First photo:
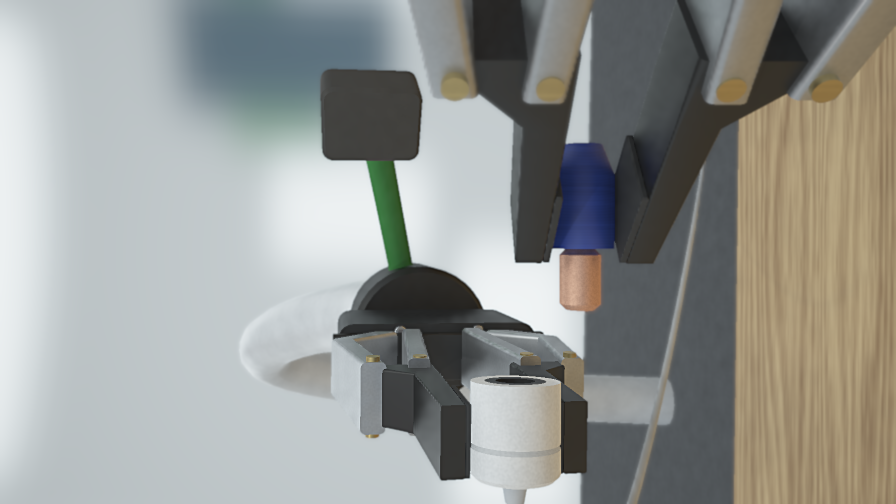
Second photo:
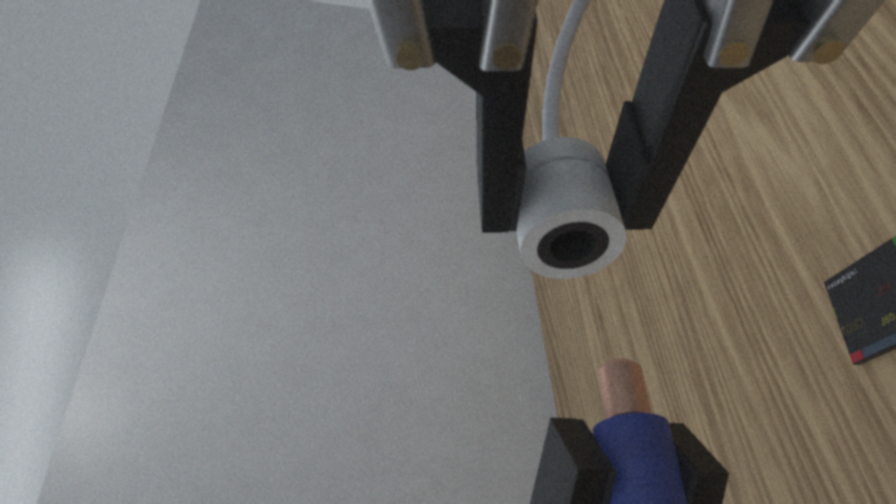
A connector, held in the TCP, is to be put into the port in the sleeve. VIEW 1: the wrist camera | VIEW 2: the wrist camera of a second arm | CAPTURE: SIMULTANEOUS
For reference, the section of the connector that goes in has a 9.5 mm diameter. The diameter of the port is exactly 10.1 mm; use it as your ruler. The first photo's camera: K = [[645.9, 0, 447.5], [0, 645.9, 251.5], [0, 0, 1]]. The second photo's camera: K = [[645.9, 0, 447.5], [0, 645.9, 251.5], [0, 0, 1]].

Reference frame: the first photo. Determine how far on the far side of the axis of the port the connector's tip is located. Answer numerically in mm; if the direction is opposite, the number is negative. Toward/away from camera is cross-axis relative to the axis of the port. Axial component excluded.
-15.0
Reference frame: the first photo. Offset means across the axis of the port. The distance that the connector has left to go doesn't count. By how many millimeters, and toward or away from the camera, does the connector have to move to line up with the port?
15.0 mm away from the camera.
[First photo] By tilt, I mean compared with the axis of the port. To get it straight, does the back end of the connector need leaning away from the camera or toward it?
Away from the camera
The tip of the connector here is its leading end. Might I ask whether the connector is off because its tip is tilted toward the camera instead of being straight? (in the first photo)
No
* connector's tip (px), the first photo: (579, 309)
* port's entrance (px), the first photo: (515, 380)
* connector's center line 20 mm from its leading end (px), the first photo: (580, 222)
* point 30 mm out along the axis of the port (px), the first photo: (515, 262)
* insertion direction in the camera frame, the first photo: [-0.01, 1.00, -0.07]
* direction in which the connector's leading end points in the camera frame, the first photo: [0.00, 1.00, 0.02]
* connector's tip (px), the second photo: (618, 364)
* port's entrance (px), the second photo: (572, 246)
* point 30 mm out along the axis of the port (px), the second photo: (601, 368)
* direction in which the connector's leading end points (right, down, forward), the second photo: [-0.02, -0.81, 0.58]
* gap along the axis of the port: 18.4 mm
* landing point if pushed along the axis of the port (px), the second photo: (601, 297)
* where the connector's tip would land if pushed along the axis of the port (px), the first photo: (580, 391)
